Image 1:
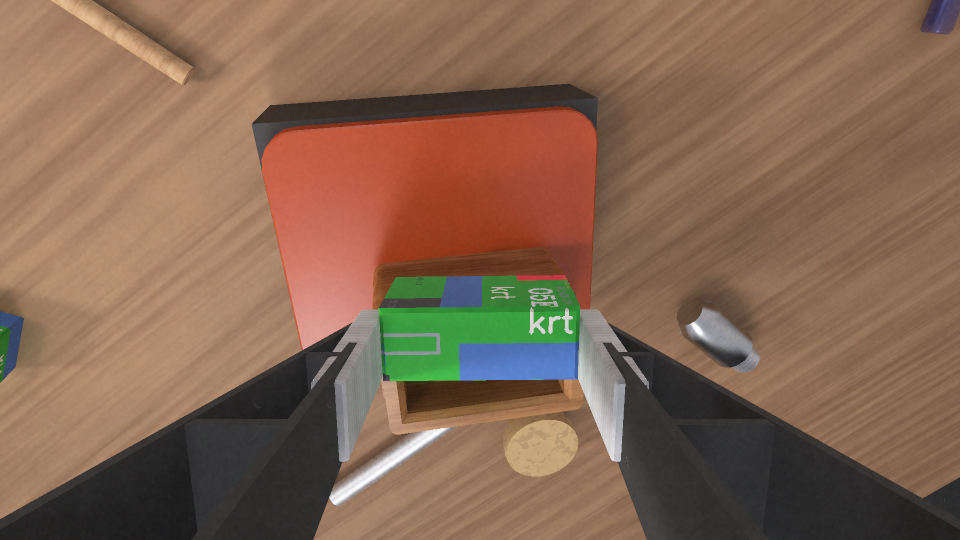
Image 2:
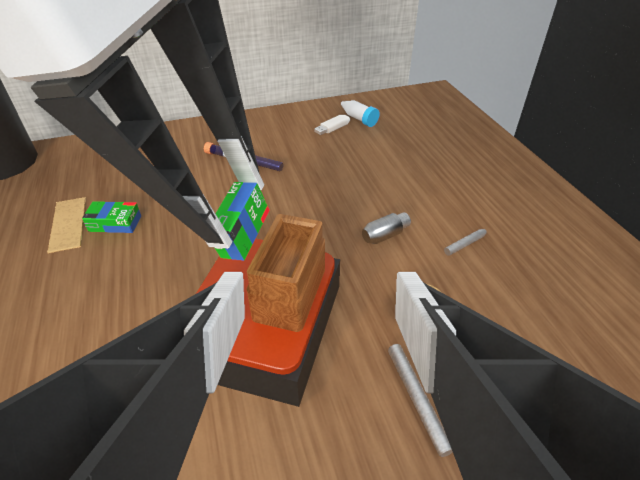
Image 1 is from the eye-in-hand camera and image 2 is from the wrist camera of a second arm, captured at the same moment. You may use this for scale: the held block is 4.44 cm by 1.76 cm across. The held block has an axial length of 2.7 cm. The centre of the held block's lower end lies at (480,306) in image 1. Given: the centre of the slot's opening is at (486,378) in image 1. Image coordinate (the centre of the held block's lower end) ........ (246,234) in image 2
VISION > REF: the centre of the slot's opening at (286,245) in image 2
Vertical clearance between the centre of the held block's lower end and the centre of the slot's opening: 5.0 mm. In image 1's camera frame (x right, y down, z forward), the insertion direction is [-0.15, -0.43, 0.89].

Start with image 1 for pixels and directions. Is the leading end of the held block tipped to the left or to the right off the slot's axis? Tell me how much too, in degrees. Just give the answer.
Right, 6 degrees
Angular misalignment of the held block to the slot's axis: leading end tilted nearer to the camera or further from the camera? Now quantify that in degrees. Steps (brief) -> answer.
Leading end at (480,306)
20 mm back along its center line: (479,333)
If it were straight, that would be at (493,348)
The difference has a component of 15.7 px nearer to the camera
At about 3.52 px/mm, that's 15.7 / 3.52 = 4.5 mm
Its tail end leans asin(4.5 / 20) = 13° that way, so its leading end points further from the camera
Answer: Further, 13 degrees
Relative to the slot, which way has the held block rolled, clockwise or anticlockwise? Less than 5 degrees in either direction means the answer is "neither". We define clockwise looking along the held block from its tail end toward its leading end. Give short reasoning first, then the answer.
Across its leading end, its midline runs from (401,307) to (560,305)
Matched to the slot, that would run from (401,310) to (560,302)
So it's rolled about 3° clockwise
Answer: neither
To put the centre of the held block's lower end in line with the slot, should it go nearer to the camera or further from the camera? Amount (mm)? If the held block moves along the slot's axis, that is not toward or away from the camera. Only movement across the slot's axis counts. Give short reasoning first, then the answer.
Image 1: leading end at (480,306), slot at (486,378)
Image 2: leading end at (246,234), slot at (286,245)
Let g be the gap along the axis, d the offset away from image 1's camera, and s the offset to the right in image 1
s ≈ 3.9 mm
In image 1 it looks -18.6 mm out along the axis: 0.61 g + 0.79 d - 0.01 s = -18.6
In image 2 it looks 9.9 mm out along the axis: 0.72 g - 0.13 d + 0.68 s = 9.9
Solving: g = 5.1 mm, d = -27.4 mm
Answer: Further, 27.4 mm
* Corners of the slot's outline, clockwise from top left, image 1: (400,357), (567,336), (565,396), (407,418)
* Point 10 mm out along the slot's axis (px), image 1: (492,399)
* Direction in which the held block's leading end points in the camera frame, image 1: [0.01, -0.26, 0.97]
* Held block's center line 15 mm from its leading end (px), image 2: (238,218)
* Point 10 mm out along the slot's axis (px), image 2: (285,234)
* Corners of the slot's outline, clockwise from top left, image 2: (282,219), (312,225), (290,275), (257,268)
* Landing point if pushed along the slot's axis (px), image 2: (247,239)
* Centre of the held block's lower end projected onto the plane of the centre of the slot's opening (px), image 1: (477,297)
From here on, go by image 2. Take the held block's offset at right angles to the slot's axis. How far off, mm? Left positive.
25.5 mm
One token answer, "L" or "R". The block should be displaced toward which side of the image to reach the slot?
R
